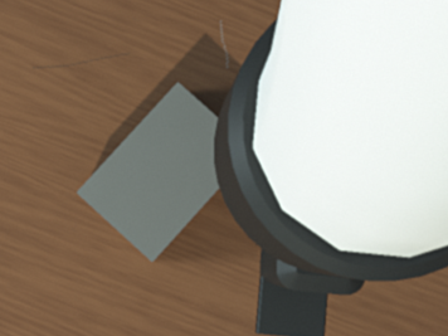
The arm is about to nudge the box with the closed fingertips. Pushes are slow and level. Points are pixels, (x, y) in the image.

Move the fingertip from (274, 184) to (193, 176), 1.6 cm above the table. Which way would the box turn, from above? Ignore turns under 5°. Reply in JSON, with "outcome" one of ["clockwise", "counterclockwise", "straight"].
{"outcome": "counterclockwise"}
